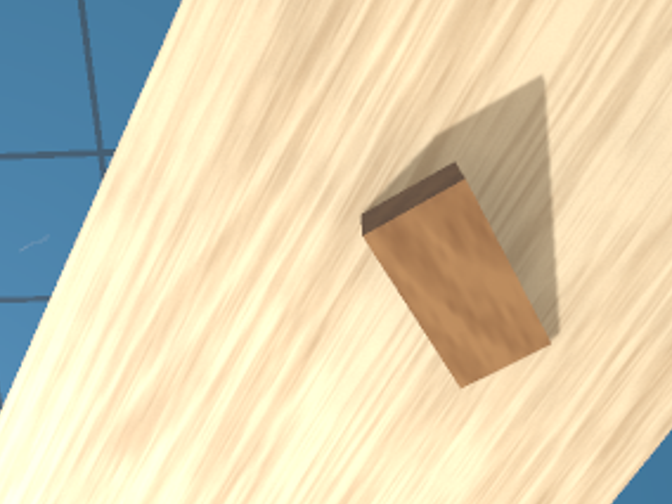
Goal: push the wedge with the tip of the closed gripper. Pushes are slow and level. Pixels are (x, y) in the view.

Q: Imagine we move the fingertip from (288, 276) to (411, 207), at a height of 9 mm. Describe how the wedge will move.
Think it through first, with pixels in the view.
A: In the view, it goes mostly right.
The center of mass is at (447, 264).
The push's line passes above the center of mass.
Pushing right, above the center of mass, turns it clockwise.
Answer: It slides, and turns clockwise by about 30° (seen from above).
